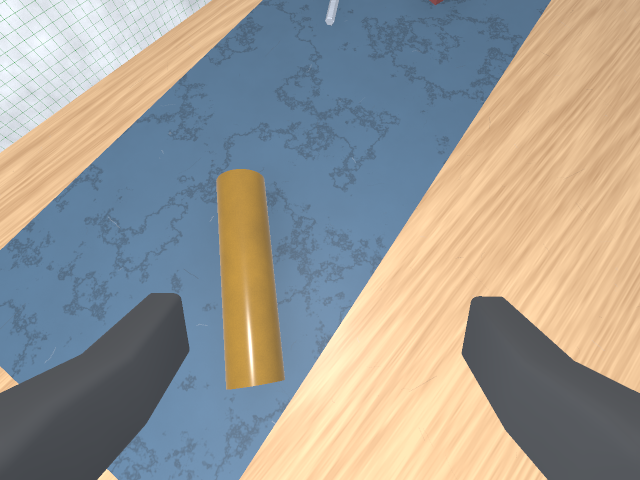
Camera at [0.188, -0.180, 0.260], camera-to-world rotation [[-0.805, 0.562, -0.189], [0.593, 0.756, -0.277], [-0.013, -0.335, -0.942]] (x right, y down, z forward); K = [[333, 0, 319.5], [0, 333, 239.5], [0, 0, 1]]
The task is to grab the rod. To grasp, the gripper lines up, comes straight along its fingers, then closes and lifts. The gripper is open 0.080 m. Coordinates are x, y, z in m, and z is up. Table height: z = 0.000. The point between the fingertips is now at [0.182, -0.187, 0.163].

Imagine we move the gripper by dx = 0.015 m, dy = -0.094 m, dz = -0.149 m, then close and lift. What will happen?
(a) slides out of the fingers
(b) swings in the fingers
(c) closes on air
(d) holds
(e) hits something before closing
d
